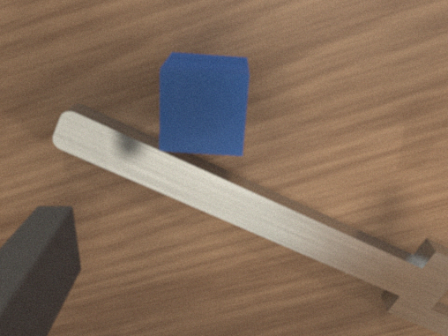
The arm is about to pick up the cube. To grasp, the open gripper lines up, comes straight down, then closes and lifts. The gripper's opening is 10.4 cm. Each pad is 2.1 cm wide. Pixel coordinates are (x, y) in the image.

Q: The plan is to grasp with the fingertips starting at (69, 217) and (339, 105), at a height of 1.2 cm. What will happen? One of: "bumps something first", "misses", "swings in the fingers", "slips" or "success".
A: slips
